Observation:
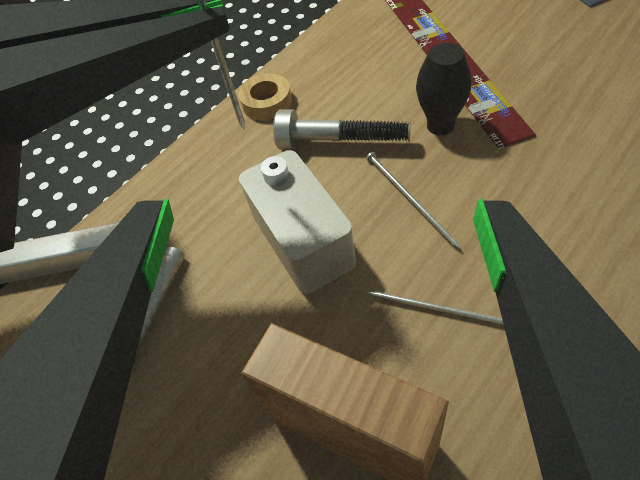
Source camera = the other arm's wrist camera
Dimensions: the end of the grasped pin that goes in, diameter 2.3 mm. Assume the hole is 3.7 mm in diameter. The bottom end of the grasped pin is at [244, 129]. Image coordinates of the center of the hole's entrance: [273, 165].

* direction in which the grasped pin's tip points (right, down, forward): [0.12, 0.57, 0.81]

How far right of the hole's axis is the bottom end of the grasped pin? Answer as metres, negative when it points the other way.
-0.007
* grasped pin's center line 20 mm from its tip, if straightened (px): [229, 85]
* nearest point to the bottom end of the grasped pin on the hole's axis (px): [261, 123]
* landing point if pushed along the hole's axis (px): [258, 171]
